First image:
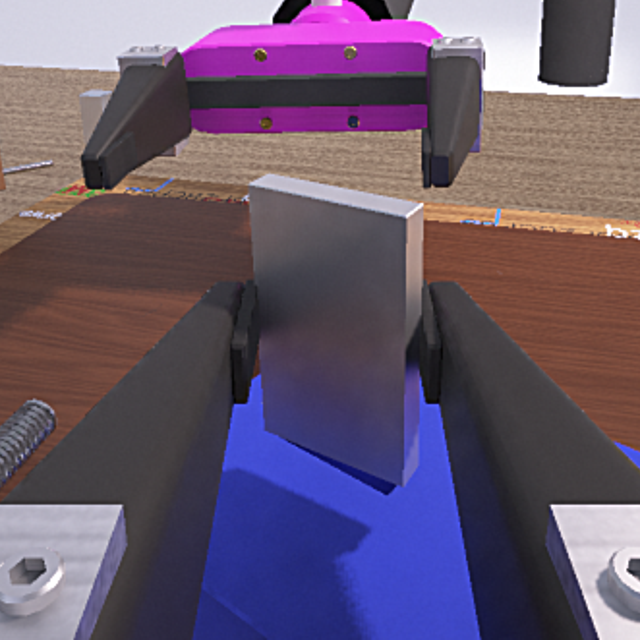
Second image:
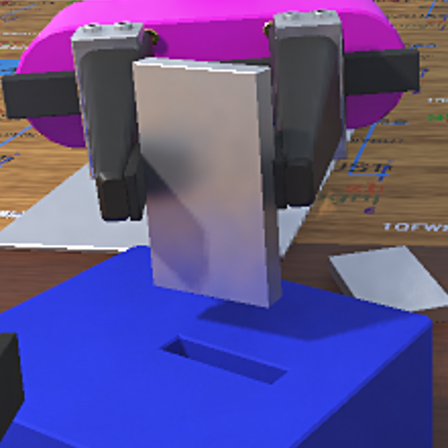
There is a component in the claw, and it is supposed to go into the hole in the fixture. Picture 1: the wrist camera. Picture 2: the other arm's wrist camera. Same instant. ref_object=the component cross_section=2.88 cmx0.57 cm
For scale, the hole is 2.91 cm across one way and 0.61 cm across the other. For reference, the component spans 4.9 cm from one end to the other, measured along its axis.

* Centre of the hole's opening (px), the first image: (335, 452)
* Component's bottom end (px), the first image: (338, 448)
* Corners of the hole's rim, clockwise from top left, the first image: (270, 430), (290, 415), (405, 475), (387, 493)
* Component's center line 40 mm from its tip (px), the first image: (333, 247)
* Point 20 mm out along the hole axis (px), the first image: (334, 365)
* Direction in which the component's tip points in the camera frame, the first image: [0.02, 0.94, 0.34]
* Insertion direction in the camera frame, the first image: [0.01, 0.94, 0.33]
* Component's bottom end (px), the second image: (216, 291)
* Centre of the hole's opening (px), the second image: (223, 358)
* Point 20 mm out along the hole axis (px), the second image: (215, 270)
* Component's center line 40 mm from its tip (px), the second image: (203, 110)
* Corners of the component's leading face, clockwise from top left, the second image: (153, 286), (169, 276), (282, 297), (268, 308)
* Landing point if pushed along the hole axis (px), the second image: (220, 333)
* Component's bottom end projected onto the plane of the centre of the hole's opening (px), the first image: (338, 493)

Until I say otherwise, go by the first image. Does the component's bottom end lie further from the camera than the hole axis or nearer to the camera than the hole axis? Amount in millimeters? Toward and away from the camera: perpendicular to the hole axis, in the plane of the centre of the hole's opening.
Nearer, 11 mm

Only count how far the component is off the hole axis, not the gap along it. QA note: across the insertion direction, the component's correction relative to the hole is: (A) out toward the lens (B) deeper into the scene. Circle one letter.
B

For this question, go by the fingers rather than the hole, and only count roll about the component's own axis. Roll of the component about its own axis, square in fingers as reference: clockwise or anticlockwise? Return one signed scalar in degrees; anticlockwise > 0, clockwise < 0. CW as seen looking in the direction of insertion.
-31

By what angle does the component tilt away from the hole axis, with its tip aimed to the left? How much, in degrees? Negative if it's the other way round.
-1

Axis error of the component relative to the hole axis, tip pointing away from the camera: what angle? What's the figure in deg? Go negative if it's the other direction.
+1

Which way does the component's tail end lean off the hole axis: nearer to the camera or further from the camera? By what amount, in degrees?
Nearer, 1 degree

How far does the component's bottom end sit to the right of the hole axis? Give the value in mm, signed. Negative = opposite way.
+1

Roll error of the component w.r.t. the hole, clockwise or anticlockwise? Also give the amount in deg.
Anticlockwise, 7 degrees

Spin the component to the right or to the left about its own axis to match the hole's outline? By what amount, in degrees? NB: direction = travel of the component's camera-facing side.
Left, 7 degrees
